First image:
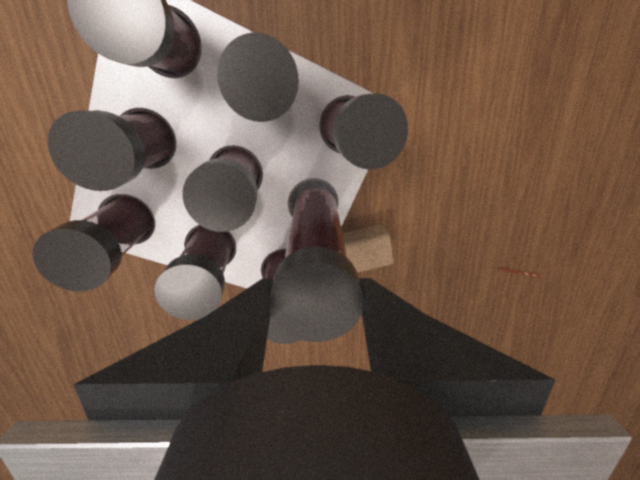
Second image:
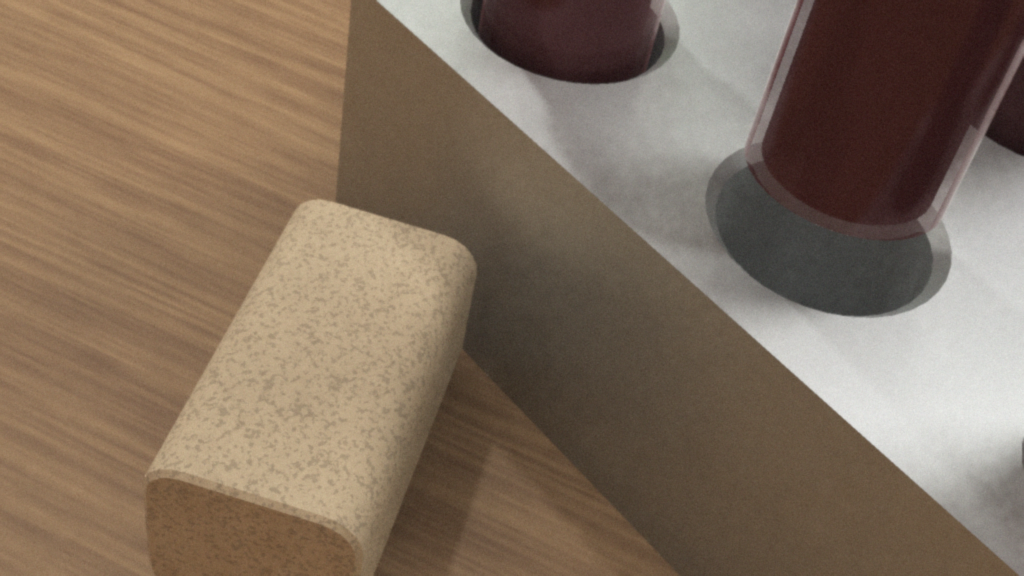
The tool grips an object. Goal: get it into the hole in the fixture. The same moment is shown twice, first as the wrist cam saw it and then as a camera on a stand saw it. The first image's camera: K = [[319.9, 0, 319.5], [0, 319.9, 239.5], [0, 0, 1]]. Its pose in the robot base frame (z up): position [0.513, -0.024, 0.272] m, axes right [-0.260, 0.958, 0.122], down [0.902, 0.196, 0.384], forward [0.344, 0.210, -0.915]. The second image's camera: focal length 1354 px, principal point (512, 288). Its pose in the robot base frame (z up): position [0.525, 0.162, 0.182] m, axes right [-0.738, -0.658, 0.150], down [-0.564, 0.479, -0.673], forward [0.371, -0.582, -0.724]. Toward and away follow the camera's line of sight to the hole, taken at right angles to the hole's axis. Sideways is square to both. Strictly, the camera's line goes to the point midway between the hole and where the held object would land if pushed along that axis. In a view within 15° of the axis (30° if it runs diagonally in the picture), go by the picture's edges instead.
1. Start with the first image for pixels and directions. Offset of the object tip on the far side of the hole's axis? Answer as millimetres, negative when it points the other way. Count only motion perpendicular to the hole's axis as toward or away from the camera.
1

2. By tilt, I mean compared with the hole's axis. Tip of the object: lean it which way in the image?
Left

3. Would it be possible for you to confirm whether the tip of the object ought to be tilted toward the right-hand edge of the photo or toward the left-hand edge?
It ought to be tilted toward the left-hand edge.

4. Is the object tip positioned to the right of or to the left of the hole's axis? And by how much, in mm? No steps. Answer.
right, 1 mm
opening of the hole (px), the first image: (313, 203)
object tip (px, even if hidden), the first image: (315, 208)
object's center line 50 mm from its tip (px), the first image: (316, 236)
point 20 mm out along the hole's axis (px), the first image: (316, 212)
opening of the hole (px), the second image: (828, 222)
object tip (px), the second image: (842, 179)
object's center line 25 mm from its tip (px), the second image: (909, 23)
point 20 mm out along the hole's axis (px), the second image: (876, 116)
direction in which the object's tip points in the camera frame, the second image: [-0.18, 0.74, 0.64]
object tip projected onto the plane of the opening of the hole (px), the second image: (822, 224)
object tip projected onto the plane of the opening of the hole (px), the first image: (314, 204)
